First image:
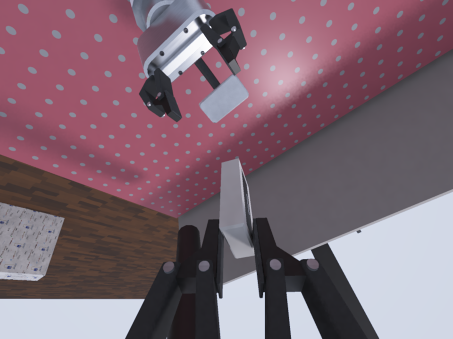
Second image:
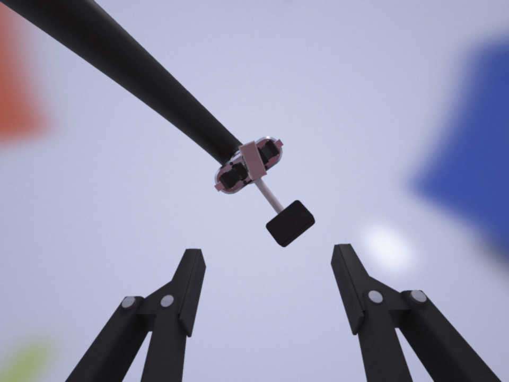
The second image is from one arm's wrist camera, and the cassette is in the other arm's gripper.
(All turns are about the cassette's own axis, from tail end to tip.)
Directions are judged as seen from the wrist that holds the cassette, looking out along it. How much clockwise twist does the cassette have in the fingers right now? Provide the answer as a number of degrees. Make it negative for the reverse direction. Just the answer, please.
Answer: -14.2

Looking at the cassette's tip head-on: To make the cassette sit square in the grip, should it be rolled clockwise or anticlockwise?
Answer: anticlockwise

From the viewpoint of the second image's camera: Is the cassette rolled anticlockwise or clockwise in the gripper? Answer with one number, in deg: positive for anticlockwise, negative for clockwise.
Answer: -14.2

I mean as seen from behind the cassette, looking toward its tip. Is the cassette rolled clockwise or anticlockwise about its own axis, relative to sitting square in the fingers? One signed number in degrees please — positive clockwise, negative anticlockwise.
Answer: -14.2
